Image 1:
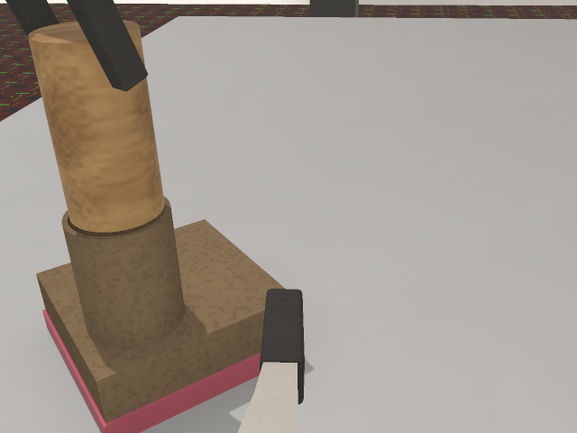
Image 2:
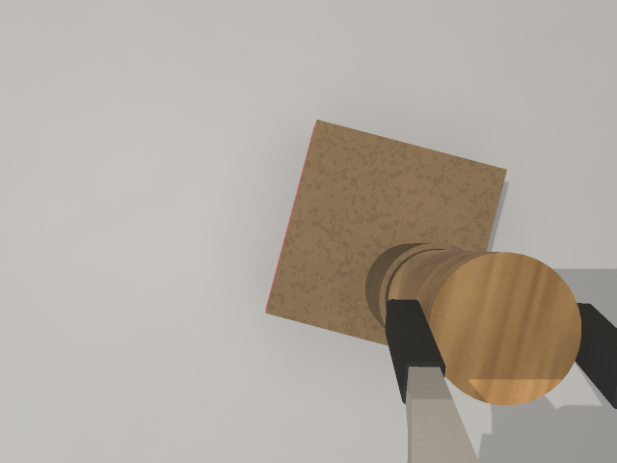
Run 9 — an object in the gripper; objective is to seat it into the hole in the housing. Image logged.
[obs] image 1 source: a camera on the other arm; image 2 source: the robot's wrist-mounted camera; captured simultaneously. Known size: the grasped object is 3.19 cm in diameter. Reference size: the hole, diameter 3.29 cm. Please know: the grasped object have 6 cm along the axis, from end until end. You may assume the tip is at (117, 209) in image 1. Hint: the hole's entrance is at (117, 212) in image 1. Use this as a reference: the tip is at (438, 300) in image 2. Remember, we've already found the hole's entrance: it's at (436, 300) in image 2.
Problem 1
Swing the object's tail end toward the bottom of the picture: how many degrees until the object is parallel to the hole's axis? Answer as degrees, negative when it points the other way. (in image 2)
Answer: 0

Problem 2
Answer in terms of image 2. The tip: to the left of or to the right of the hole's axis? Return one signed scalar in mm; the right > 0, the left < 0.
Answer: +0.4
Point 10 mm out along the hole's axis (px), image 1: (112, 186)
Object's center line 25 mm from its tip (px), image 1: (105, 141)
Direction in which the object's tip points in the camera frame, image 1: [0.03, 0.88, 0.48]
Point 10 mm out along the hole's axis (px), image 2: (444, 303)
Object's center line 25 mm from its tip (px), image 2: (460, 309)
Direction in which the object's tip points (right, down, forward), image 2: [0.00, 0.02, 1.00]
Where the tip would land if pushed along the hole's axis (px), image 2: (437, 299)
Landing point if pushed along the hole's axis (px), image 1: (118, 212)

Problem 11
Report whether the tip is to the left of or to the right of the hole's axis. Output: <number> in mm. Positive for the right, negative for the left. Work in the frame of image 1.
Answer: +0.4

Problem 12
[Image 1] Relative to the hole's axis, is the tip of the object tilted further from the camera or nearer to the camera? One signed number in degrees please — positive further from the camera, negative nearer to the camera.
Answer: 0
